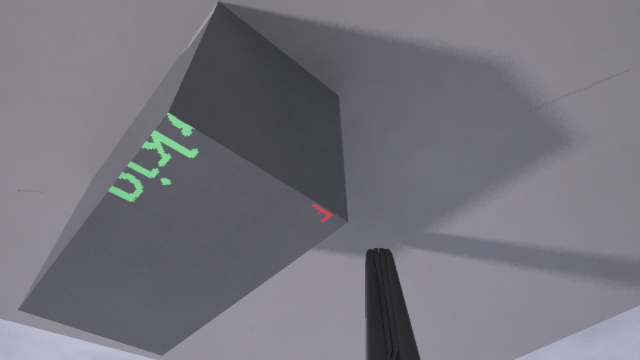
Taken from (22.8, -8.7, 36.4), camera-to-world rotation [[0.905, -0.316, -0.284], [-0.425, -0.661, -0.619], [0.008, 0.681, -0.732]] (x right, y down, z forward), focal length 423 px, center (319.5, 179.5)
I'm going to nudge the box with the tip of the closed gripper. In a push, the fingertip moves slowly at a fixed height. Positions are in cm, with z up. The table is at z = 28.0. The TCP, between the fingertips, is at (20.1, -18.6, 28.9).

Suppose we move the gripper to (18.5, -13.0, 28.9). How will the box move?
It slides, and turns counterclockwise by about 30° (seen from above).

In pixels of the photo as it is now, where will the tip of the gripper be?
(223, 138)

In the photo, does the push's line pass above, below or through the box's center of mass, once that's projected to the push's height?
Above it

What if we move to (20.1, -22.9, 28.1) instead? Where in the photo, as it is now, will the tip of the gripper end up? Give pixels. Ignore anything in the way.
(415, 303)
